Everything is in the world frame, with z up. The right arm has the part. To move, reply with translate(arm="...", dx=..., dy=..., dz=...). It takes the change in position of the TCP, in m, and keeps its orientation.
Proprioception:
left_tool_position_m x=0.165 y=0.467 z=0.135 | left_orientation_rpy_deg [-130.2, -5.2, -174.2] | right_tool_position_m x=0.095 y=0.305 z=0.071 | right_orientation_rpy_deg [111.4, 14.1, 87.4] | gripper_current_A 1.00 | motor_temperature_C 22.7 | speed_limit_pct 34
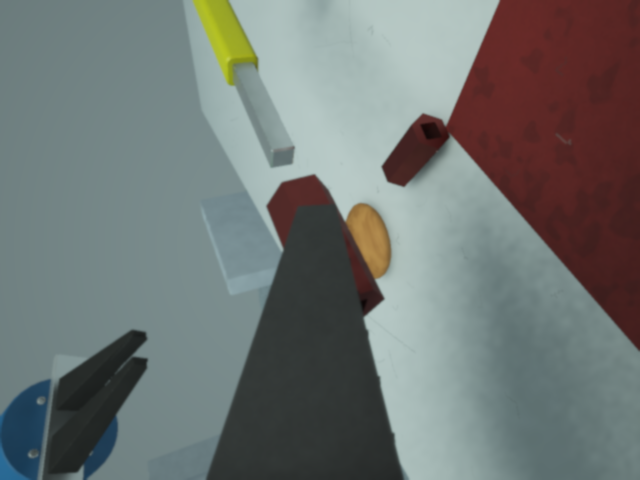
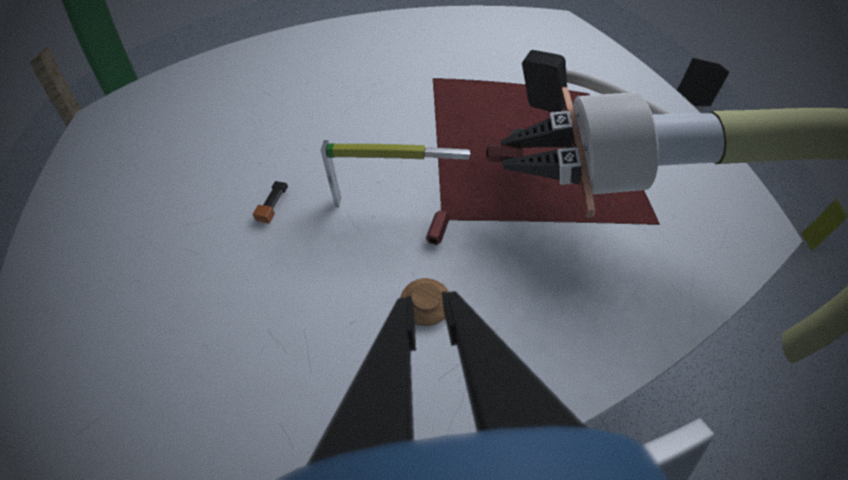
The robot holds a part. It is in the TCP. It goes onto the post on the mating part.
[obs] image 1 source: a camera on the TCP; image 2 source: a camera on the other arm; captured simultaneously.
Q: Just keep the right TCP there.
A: translate(arm="right", dx=0.000, dy=0.000, dz=0.000)
